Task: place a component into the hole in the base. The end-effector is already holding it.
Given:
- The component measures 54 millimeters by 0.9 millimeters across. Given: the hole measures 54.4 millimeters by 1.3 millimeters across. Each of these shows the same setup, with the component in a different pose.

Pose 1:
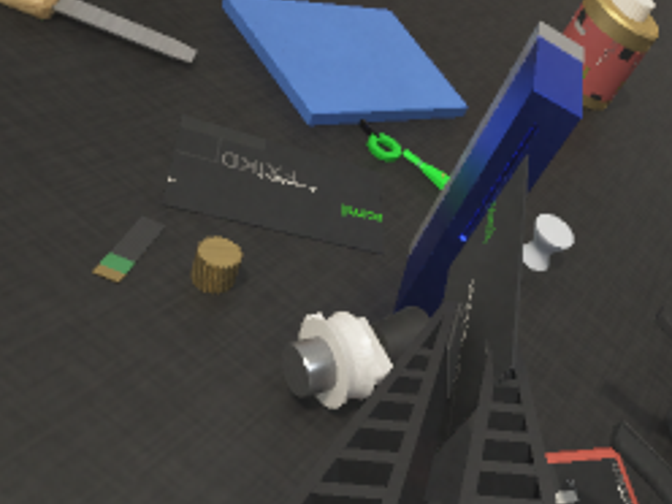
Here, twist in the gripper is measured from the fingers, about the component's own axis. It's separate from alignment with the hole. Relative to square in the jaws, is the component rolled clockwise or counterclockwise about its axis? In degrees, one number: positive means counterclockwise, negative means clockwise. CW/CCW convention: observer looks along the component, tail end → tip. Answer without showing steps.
-27.0

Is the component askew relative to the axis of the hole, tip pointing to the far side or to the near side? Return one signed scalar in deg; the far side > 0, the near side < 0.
+2.7

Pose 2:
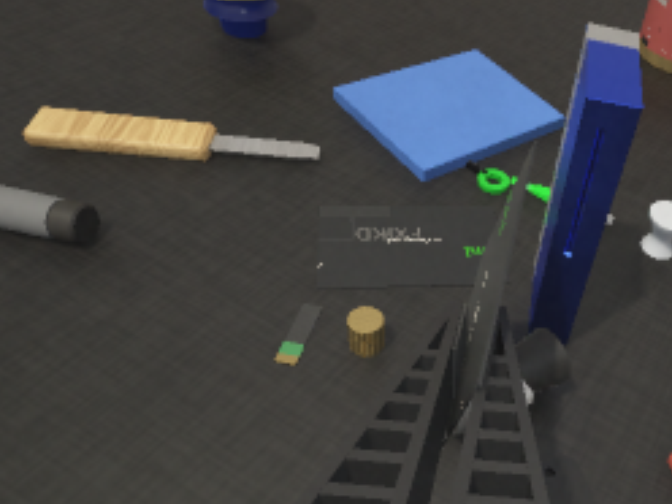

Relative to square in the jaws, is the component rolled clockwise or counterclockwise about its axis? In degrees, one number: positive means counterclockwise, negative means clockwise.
-16.7

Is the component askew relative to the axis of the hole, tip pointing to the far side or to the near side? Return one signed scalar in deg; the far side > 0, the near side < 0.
-2.4
